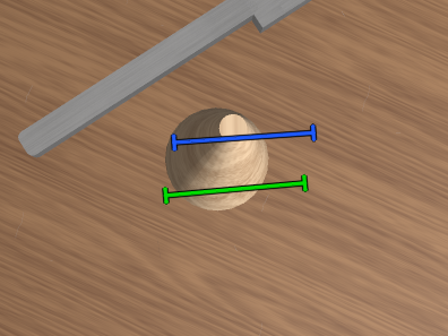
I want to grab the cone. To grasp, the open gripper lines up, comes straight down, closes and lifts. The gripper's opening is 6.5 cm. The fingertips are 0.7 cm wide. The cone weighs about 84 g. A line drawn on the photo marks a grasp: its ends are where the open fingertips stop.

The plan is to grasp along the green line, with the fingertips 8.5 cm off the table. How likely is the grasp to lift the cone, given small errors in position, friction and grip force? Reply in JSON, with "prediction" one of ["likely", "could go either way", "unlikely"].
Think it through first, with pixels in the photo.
Open fingertips: [165, 195] and [304, 183]
Way in: clear.
Between the pads: nothing. They close 1.0 cm to the side of it.
Answer: {"prediction": "unlikely"}
